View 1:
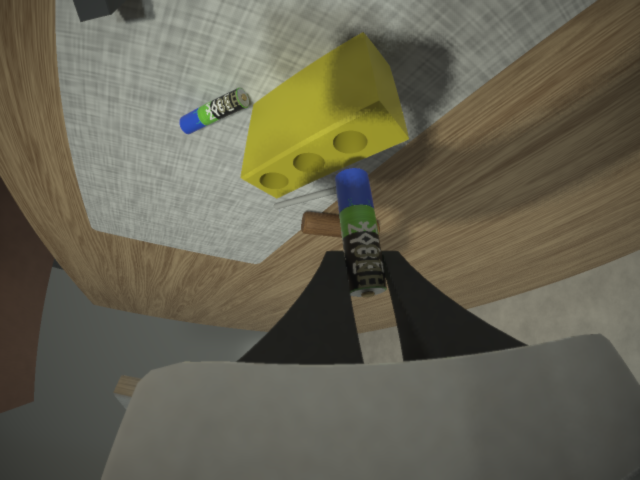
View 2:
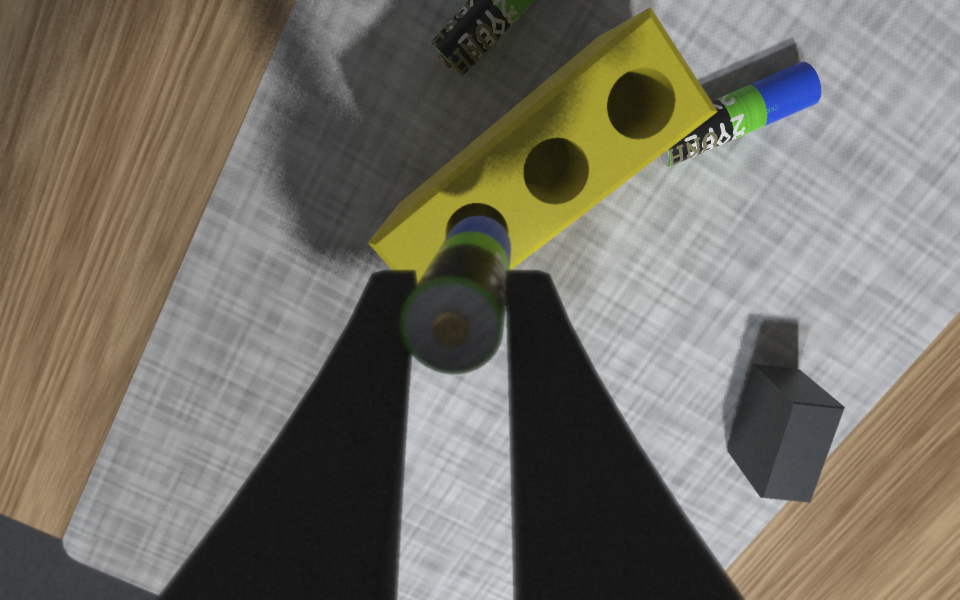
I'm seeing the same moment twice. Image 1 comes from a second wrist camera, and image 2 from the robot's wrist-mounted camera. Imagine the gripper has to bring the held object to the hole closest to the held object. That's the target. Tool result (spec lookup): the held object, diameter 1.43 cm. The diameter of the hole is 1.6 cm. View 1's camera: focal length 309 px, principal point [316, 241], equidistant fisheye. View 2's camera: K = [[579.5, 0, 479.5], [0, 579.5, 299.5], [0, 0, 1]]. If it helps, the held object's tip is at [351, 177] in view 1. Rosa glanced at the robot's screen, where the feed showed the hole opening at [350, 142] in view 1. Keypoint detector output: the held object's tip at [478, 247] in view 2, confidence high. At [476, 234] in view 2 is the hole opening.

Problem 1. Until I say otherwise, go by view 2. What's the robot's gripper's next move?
Tilt the held object's back end 4° right, pivoting on its leading end. Shift the held object 1.2 mm down in the image. Then guide it straight in.
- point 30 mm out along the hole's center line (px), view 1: [354, 197]
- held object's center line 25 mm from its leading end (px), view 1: [359, 230]
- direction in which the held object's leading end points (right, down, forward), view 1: [-0.07, -0.92, 0.39]
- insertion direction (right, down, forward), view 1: [0.00, -0.92, 0.40]
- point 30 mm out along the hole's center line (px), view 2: [476, 266]
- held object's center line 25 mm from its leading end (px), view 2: [468, 278]
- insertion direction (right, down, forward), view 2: [0.00, -0.32, 0.95]
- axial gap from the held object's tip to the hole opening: 19.1 mm
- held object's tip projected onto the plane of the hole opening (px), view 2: [478, 229]
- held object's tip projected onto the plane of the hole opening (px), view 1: [348, 144]
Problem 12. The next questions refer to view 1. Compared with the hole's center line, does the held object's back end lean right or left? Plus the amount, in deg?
4° right
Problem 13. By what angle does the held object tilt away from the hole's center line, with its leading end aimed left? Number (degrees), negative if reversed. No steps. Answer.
4
